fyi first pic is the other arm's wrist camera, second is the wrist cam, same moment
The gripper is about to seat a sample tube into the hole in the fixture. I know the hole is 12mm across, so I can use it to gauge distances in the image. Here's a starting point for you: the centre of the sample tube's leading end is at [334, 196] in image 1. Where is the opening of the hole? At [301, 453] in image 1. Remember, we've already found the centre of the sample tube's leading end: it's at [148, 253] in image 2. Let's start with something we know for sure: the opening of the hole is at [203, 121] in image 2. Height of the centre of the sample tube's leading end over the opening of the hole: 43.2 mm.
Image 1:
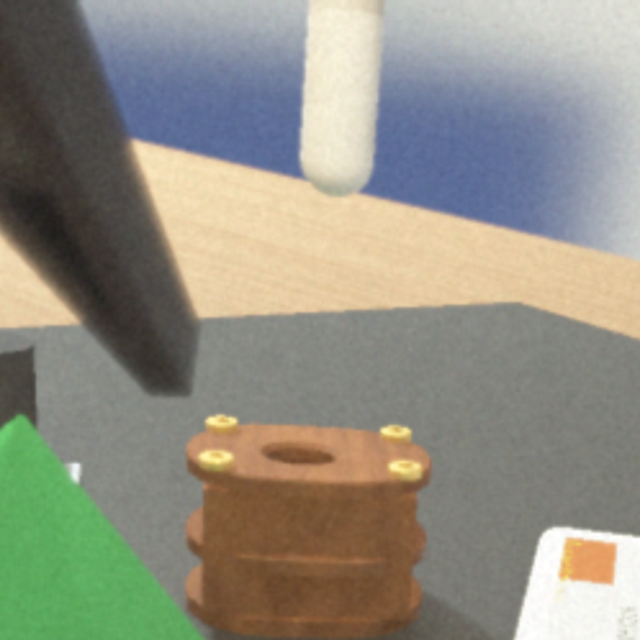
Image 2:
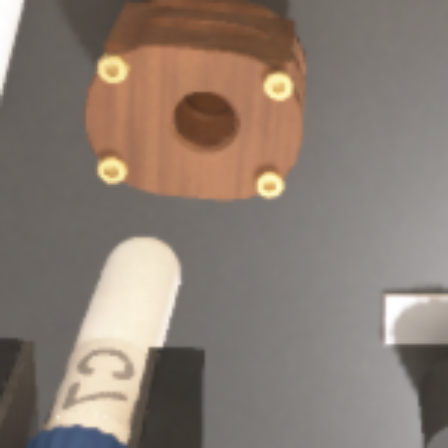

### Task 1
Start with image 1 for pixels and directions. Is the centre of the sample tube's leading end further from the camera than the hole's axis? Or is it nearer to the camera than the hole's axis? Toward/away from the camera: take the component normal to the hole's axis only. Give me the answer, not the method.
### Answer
further
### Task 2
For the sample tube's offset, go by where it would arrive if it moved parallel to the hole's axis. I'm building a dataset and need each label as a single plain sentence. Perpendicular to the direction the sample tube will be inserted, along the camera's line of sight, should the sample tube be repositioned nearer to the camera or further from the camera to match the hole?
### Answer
It should be repositioned nearer to the camera.
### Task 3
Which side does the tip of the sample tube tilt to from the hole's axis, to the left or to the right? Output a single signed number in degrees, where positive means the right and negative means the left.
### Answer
-1
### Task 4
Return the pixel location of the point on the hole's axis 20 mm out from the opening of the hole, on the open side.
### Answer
[305, 338]
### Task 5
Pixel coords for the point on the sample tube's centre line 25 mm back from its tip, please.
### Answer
[345, 32]
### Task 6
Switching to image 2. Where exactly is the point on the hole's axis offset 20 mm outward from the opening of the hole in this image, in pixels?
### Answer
[191, 171]
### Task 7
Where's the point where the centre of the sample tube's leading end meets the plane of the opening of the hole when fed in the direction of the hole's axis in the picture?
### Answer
[183, 130]
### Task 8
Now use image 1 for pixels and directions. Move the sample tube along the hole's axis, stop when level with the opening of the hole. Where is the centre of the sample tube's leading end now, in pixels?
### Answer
[323, 450]
